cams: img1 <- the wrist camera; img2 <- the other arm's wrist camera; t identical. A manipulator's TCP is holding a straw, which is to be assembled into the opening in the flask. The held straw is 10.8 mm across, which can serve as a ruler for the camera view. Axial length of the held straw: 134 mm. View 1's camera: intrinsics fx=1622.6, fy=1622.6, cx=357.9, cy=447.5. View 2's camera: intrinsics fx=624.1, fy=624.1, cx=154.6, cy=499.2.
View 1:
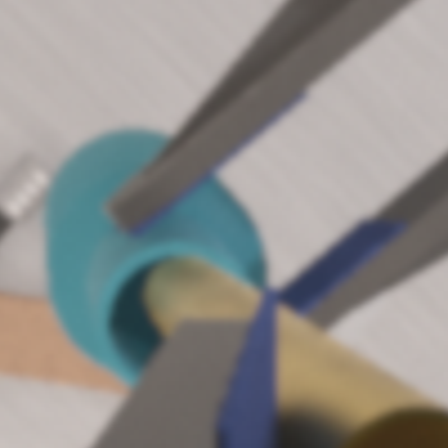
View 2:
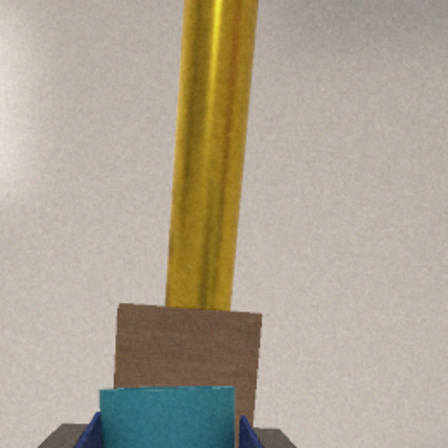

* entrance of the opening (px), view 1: [178, 323]
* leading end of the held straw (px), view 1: [186, 295]
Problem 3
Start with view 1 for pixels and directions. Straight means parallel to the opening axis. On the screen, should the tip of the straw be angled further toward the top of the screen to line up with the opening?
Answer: Yes
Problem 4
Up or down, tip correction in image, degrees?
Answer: Up 6.5°
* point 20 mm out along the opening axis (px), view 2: [164, 266]
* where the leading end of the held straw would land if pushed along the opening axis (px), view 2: [197, 388]
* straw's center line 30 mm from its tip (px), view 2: [213, 99]
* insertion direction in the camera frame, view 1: [-0.19, -0.29, 0.94]
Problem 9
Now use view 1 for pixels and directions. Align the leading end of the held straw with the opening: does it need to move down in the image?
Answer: yes
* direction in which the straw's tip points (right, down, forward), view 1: [-0.20, -0.18, 0.96]
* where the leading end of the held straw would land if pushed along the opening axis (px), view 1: [178, 277]
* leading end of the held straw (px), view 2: [197, 308]
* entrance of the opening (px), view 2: [166, 388]
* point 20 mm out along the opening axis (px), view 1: [191, 356]
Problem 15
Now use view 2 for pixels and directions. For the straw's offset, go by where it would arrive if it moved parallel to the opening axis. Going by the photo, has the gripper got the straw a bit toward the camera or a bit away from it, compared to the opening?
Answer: A bit toward the camera, 4.2 mm.
